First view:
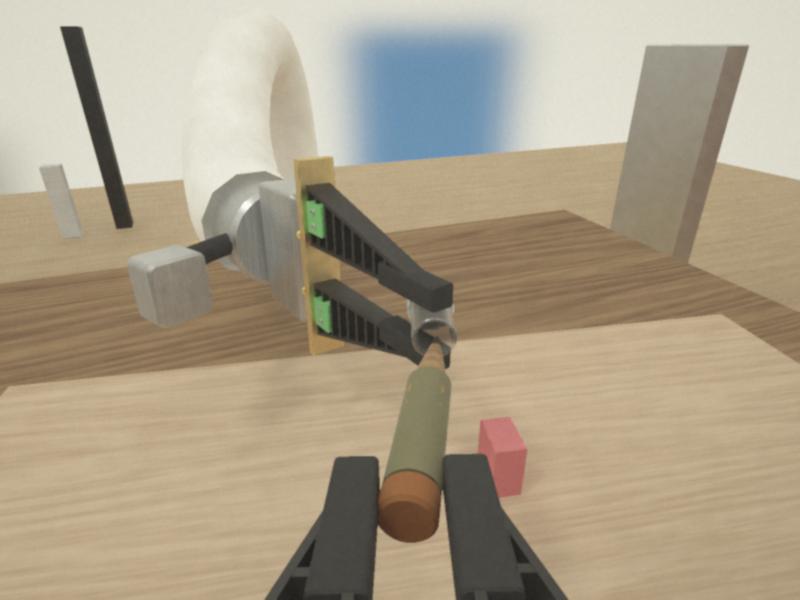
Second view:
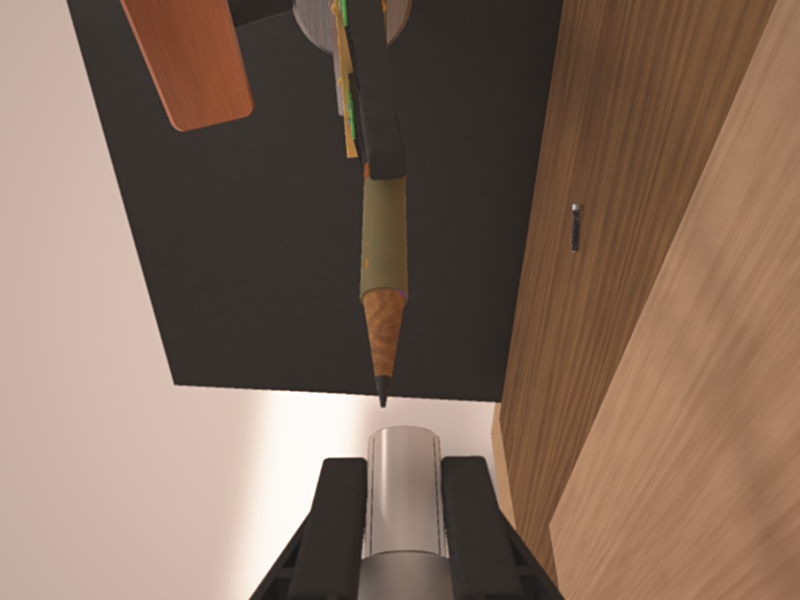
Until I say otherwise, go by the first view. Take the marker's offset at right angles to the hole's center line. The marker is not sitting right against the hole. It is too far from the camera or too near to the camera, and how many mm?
Too near to the camera, by 5.3 mm.
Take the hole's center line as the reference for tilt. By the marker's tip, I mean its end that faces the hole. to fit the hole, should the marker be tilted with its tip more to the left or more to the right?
left
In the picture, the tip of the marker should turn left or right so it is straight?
left
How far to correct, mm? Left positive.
1.1 mm
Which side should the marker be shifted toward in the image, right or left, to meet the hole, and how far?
Left, 1.1 mm
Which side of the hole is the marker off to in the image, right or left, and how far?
Right, 1.1 mm
